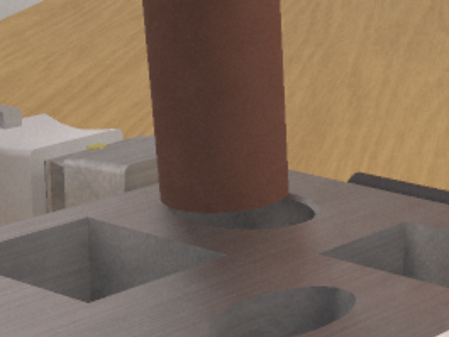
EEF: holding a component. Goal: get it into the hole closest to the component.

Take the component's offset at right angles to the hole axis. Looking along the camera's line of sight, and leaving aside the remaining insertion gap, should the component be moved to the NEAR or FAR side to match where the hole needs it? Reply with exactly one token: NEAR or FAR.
NEAR

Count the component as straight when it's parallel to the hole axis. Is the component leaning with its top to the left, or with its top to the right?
Top to the left

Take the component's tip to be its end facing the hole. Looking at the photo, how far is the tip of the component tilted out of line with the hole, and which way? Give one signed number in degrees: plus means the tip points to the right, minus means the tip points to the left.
4°

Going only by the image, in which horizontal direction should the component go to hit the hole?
Rightward
